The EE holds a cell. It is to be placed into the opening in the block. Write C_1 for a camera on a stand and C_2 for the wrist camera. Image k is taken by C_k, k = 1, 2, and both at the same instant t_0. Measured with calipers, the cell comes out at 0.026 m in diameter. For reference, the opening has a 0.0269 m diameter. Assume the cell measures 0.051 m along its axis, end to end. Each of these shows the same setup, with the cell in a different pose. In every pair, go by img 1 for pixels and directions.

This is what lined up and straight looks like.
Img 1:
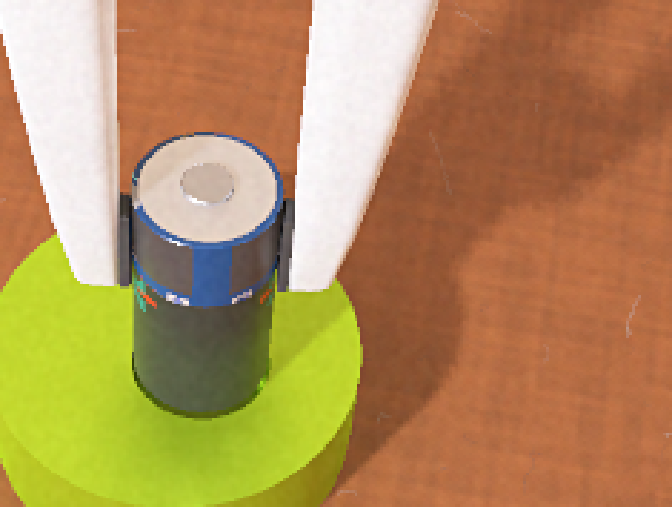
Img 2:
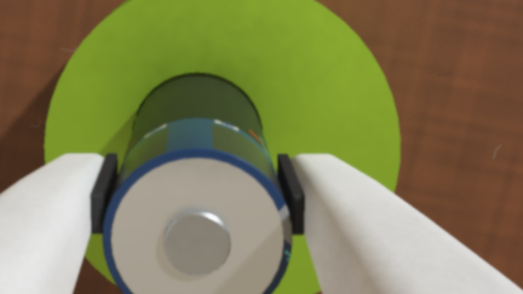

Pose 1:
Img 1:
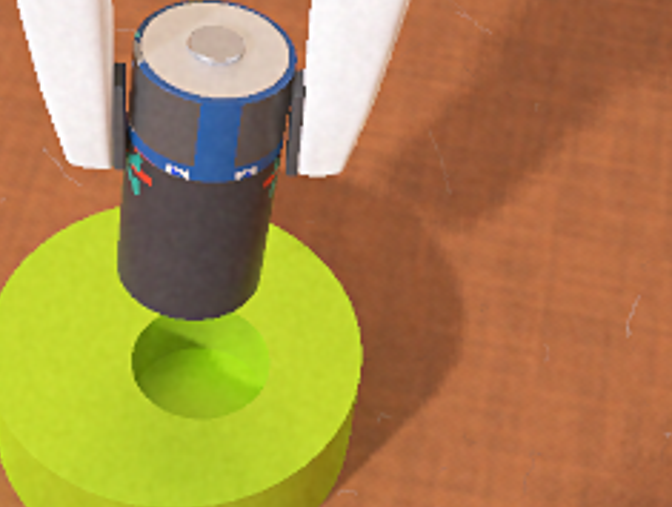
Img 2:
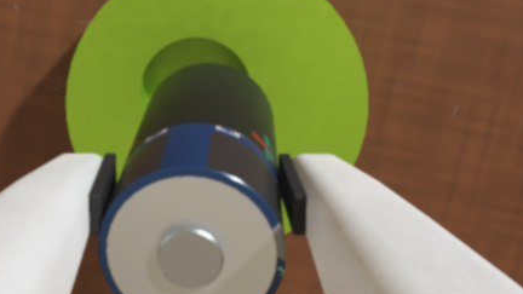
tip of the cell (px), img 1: (188,268)

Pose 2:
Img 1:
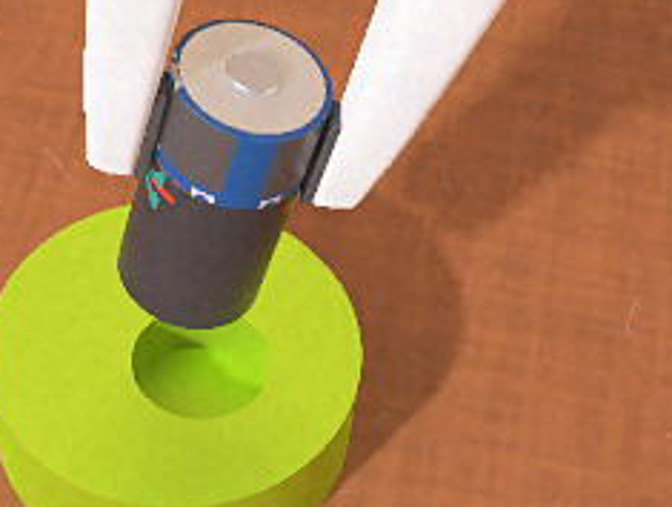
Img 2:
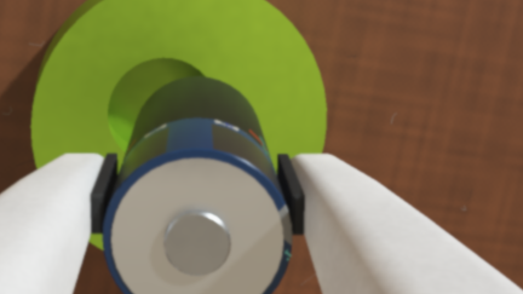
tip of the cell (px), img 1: (188,271)

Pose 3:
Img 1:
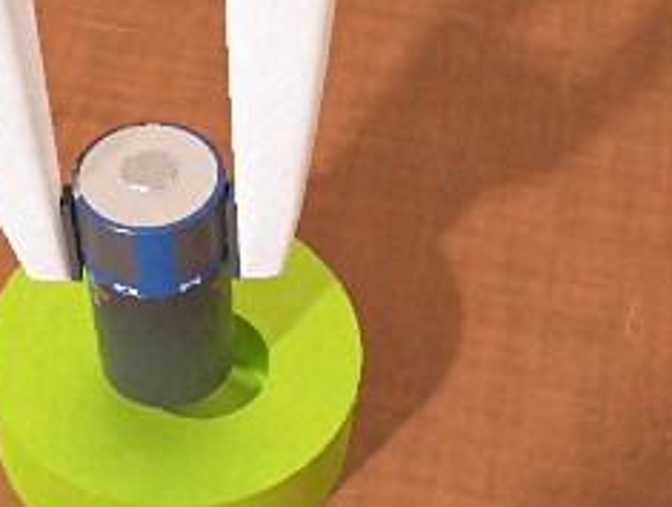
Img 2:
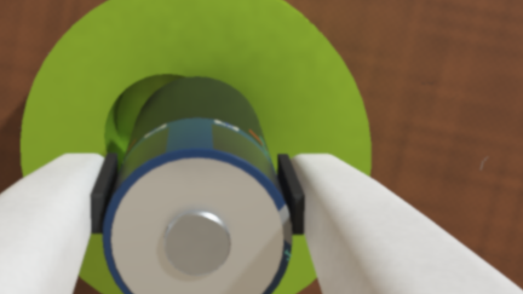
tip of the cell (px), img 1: (168,354)

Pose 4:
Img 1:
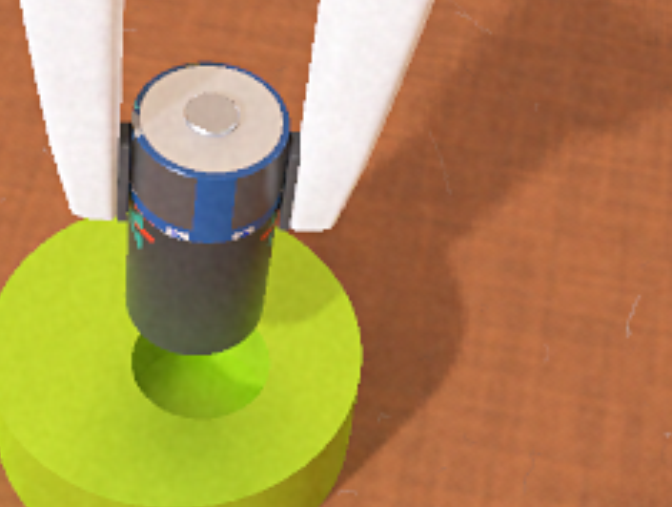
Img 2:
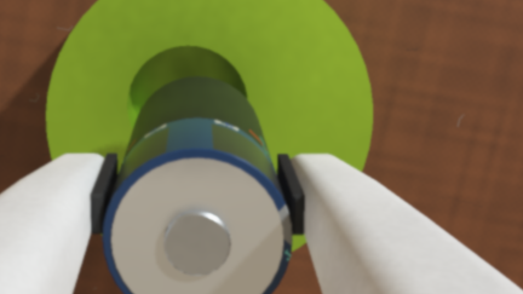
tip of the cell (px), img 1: (194,300)
